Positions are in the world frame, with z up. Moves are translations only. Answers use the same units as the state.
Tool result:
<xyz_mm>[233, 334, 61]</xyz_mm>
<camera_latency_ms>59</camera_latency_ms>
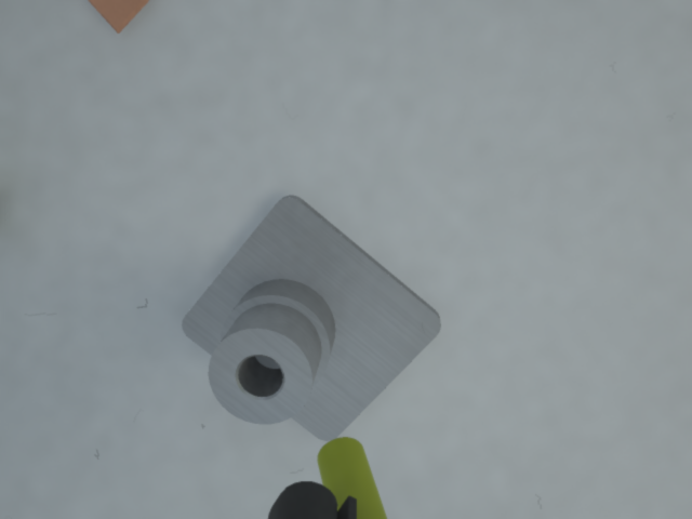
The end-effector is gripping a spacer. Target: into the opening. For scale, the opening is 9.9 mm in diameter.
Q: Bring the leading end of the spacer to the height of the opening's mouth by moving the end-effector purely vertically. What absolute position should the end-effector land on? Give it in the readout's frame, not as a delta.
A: [233, 334, 49]
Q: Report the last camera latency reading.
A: 59 ms
